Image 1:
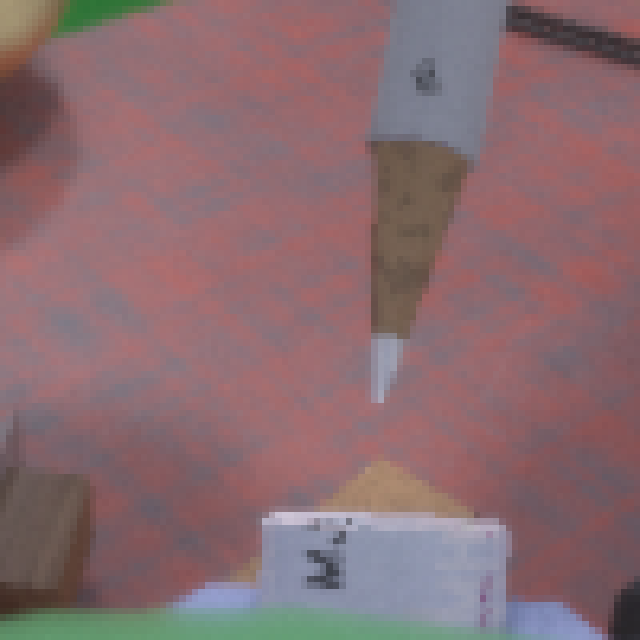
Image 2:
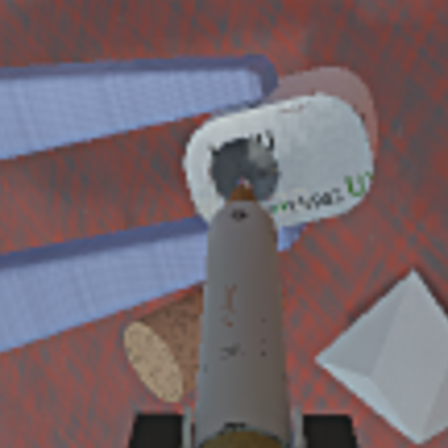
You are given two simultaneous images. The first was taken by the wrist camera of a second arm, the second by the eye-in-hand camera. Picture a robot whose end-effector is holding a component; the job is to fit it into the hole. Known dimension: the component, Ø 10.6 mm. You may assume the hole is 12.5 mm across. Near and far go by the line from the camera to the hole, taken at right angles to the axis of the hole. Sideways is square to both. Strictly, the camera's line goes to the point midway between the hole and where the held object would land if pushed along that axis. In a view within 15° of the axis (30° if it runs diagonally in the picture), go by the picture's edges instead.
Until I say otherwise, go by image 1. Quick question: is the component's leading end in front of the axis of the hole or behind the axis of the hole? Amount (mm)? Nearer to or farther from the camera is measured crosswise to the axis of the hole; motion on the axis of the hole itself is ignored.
1.5 mm behind
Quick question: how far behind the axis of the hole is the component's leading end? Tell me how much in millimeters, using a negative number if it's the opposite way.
+1.5
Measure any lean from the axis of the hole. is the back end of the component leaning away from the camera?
yes
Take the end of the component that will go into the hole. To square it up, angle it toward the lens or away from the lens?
Away from the lens
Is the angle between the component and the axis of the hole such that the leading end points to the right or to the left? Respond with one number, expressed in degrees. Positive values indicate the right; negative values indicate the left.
-7
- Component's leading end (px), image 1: (377, 402)
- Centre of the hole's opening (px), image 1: (382, 524)
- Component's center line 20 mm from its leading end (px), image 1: (415, 190)
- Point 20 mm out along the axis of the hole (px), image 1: (393, 299)
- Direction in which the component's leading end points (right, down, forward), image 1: [-0.16, 0.98, -0.14]
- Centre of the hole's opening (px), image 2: (244, 173)
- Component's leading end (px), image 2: (242, 181)
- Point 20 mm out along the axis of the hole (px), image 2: (227, 203)
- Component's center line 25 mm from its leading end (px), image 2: (242, 238)
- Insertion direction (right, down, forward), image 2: [0.14, -0.44, 0.89]
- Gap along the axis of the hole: 10.8 mm
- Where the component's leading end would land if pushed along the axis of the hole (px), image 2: (251, 166)
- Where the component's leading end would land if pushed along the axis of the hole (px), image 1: (372, 522)
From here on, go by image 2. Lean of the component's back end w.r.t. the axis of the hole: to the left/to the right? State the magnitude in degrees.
9° right
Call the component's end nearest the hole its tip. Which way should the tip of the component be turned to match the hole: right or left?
Right
